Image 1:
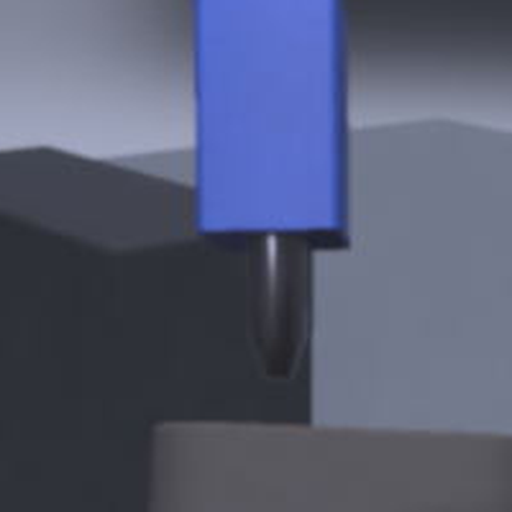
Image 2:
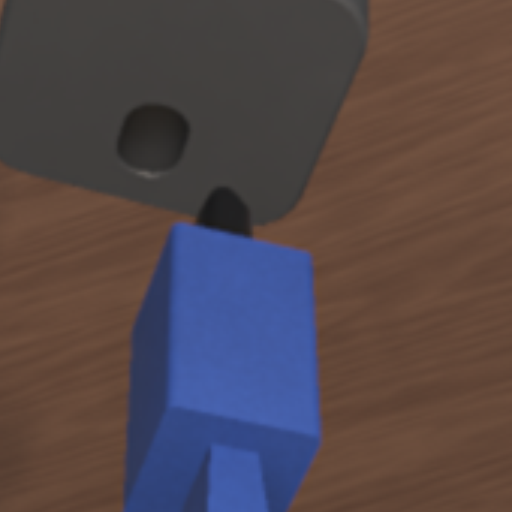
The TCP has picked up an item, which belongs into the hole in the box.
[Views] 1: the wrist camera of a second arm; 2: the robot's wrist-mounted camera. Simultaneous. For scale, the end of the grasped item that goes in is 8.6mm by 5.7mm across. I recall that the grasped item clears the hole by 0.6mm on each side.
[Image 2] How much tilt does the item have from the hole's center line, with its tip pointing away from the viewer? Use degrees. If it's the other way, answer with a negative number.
2.8
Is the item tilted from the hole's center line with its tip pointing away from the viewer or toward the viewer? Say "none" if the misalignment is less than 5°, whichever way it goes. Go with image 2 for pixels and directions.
none
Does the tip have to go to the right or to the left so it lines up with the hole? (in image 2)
left
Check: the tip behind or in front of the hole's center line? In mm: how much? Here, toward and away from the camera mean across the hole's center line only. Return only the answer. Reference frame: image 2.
behind, 1.3 mm
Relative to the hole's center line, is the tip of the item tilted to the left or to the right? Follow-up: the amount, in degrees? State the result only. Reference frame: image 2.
left, 3.3°
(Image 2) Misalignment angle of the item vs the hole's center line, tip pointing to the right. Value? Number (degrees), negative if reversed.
-3.3
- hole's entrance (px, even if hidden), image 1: (352, 447)
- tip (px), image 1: (278, 378)
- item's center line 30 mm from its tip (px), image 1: (274, 85)
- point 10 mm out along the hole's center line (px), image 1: (356, 350)
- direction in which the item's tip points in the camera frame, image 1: [0.01, 1.00, 0.02]
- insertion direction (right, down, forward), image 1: [-0.04, 1.00, -0.03]
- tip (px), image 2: (220, 201)
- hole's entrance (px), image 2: (152, 140)
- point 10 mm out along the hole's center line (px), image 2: (143, 205)
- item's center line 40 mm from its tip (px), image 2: (220, 495)
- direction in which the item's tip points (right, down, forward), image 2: [-0.03, -0.69, 0.72]
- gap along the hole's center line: 6.7 mm
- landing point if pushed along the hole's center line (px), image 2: (224, 158)
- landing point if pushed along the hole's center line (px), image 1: (275, 444)
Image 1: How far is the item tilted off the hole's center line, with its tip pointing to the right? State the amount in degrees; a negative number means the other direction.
3.0
